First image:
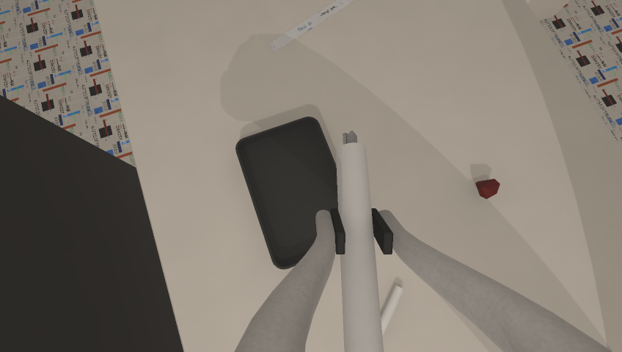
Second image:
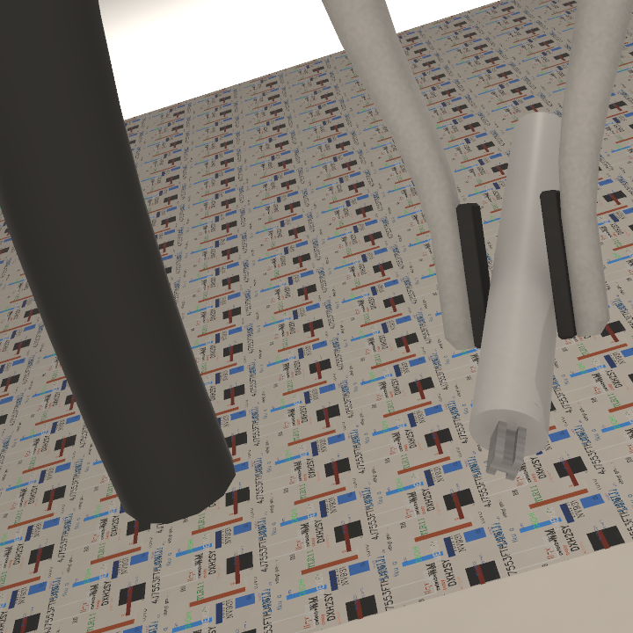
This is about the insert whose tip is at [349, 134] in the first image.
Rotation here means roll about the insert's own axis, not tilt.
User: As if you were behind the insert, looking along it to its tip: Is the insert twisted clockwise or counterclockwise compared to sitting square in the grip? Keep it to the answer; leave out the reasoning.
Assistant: Counterclockwise

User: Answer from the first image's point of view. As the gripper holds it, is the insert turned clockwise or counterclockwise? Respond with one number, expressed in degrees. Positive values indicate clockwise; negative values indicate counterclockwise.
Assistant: -31

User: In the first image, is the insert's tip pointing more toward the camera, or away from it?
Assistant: Away

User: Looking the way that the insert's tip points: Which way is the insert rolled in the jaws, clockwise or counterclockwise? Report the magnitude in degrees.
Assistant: 31° counterclockwise
